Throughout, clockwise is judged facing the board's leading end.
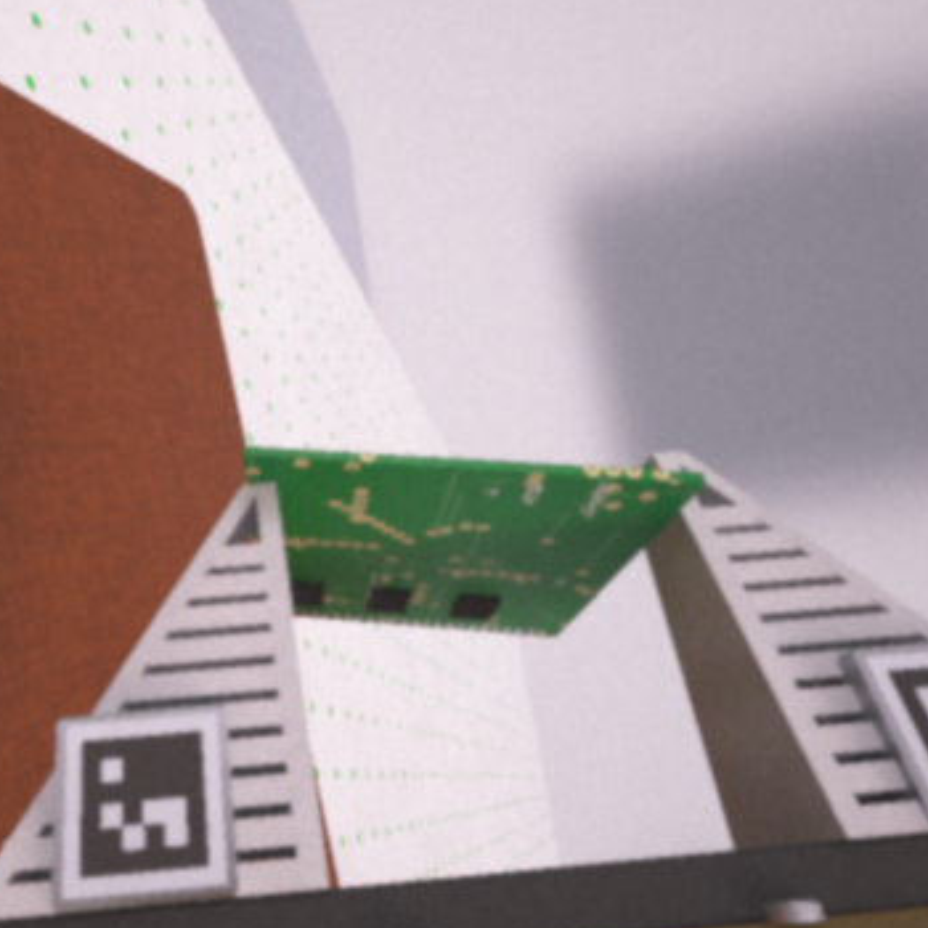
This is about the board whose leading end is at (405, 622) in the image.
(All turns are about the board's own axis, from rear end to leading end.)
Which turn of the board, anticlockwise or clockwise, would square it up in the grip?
clockwise
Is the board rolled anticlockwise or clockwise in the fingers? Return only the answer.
anticlockwise
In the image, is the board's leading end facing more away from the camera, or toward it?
away
